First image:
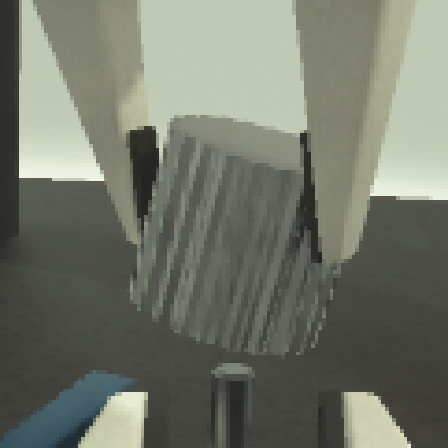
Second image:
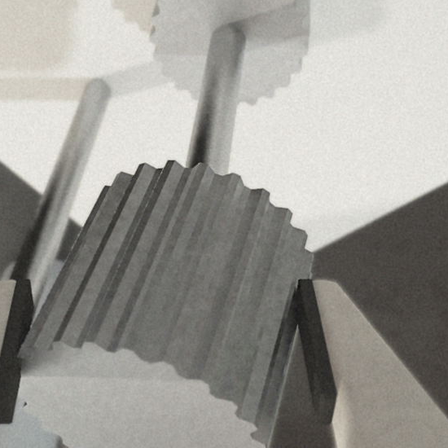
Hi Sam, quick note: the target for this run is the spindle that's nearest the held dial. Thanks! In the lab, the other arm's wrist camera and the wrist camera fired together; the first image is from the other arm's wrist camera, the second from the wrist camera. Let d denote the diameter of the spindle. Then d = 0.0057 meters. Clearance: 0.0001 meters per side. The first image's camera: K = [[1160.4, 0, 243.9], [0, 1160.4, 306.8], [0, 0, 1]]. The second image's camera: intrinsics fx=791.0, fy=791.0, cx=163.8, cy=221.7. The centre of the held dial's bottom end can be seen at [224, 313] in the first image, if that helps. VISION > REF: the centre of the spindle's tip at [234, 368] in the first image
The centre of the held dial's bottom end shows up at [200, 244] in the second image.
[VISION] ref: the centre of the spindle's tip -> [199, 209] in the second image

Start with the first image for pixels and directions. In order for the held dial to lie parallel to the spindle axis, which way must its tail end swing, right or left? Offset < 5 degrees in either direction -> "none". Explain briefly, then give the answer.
Leading end at [224, 313]
20 mm back along its center line: [263, 169]
If it were straight, that would be at [233, 163]
The difference has a component of 30.3 px right
At about 7.93 px/mm, that's 30.3 / 7.93 = 3.8 mm
Its tail end leans asin(3.8 / 20) = 11° that way, so its leading end points left
=> Left
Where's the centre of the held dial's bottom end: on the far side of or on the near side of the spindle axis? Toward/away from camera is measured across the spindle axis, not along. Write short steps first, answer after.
The first image: leading end at [224, 313], spindle at [234, 368]
The second image: leading end at [200, 244], spindle at [199, 209]
Let g be the gap along the axis, d the offset away from the first image's camera, and s the offset to the right in the first image
s ≈ -1.9 mm
In the first image it looks 7.1 mm out along the axis: 0.94 g + 0.35 d = 7.1
In the second image it looks 0.8 mm across the axis (right is positive): 0.72 d - 0.69 s = 0.8
Solving: g = 7.8 mm, d = -0.7 mm
=> Near side
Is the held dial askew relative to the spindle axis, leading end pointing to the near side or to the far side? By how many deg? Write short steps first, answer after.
If it were straight, the held dial would be seen about 72° from end-on
It's seen about 71° from end-on
Its tail end leans 72 - 71 = 1° to the near side, so its leading end points to the far side
=> Far side, 1 degree
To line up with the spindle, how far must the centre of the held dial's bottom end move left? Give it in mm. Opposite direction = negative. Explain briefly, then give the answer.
Leading end at [224, 313], spindle at [234, 368]
Gap along the axis ≈ 7.8 mm
Pushed straight on, it lands at [220, 369]
Its miss has a component of 13.9 px left
Scale that way ≈ 7.48 px/mm
Offset = 13.9 / 7.48 = 1.9 mm
=> -1.9
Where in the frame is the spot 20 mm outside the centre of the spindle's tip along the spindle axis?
[244, 223]
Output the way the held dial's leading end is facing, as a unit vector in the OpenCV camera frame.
[-0.25, 0.91, 0.32]
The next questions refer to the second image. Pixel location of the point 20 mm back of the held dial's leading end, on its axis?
[144, 394]
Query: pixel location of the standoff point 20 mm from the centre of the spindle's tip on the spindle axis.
[178, 336]
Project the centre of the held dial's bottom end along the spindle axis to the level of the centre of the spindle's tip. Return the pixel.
[208, 199]
